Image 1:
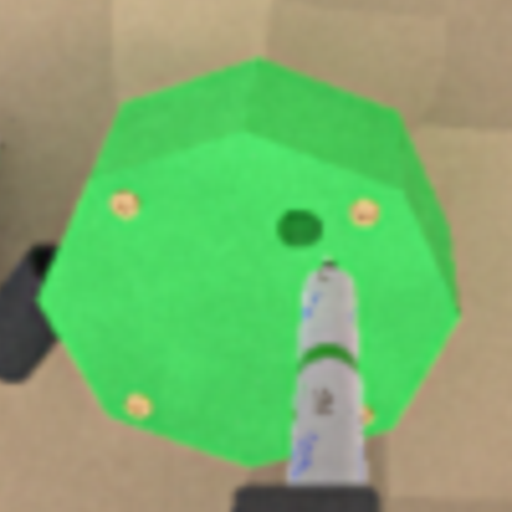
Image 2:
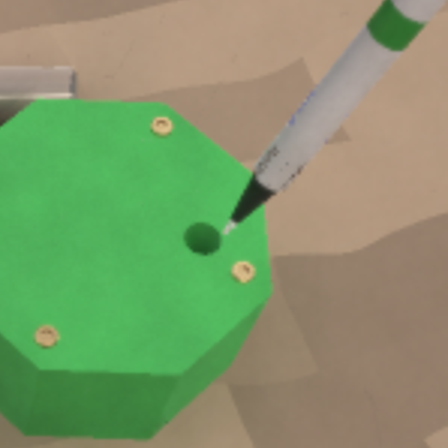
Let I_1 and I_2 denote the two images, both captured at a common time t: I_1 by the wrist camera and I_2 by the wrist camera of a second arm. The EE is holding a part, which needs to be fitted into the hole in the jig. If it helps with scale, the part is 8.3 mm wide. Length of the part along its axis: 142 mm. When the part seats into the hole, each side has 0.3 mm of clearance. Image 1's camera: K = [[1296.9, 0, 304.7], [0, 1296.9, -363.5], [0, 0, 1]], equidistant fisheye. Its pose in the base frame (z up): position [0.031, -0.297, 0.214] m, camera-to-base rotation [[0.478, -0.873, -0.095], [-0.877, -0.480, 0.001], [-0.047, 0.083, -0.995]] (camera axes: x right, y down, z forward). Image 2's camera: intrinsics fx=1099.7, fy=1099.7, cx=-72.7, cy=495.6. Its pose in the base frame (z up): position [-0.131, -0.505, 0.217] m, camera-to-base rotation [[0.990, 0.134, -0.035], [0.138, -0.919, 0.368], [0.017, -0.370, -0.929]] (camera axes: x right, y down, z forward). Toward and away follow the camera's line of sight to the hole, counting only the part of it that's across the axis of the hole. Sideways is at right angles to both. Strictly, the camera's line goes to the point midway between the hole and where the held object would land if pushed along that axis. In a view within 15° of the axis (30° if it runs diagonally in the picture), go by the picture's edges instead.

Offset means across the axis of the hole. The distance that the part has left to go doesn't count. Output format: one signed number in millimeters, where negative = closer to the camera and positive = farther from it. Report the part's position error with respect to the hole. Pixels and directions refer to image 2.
-4.2
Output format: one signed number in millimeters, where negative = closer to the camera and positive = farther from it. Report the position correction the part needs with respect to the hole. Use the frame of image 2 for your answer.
4.2
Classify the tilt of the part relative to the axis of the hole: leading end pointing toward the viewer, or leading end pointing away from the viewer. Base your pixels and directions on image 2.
Toward
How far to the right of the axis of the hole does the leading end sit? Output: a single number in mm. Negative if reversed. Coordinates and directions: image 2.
+3.9
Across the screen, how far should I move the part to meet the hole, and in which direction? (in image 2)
3.9 mm to the left
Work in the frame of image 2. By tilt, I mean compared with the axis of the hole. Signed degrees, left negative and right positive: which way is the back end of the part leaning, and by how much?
+12.1°
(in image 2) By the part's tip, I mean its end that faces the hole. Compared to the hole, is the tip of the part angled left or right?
Left.
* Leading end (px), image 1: [329, 259]
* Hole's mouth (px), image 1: [299, 229]
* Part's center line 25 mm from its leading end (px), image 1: [329, 301]
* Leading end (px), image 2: [224, 233]
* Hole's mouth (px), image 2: [202, 238]
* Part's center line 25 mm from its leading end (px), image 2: [288, 155]
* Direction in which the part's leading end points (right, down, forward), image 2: [-0.28, 0.42, 0.86]
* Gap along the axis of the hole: 10.0 mm
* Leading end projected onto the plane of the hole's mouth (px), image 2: [212, 258]
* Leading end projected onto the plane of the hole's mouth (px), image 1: [331, 231]
